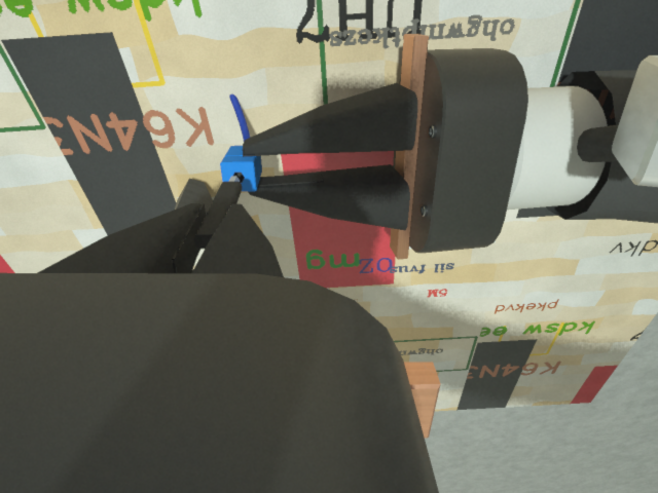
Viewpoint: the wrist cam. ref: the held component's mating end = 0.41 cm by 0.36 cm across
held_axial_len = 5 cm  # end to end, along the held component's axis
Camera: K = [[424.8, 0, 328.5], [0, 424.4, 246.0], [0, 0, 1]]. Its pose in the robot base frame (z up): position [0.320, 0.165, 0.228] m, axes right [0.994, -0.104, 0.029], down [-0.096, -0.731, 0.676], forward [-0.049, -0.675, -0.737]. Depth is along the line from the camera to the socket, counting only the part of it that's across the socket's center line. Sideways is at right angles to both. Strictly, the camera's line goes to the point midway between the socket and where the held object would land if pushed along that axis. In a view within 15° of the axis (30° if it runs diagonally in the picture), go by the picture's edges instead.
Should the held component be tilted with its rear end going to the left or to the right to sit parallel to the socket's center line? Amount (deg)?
Left, 0.4 degrees
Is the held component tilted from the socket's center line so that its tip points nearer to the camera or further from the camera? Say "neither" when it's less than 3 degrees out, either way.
neither
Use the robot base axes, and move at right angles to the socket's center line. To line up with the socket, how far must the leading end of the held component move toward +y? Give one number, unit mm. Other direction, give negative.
-2
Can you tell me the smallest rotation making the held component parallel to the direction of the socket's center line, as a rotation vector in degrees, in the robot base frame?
[0, -1, 0]
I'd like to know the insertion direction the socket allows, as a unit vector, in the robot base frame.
[-0.03, -0.23, -0.97]
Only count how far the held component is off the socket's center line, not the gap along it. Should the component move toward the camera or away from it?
away
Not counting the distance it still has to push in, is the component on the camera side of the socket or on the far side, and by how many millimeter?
On the camera side, 2 mm.
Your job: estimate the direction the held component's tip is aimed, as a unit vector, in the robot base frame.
[-0.04, -0.23, -0.97]
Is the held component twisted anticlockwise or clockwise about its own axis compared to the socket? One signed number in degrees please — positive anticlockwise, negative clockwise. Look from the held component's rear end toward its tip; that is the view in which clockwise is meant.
-1.1
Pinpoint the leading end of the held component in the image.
(234, 180)
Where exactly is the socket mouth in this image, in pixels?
(238, 177)
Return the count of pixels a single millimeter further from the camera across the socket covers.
2.3
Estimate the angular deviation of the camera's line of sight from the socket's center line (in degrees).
22.3 degrees
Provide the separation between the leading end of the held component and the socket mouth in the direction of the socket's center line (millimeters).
9 mm
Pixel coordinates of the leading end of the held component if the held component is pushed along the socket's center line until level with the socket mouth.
(238, 172)
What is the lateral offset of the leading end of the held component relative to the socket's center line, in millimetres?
2 mm
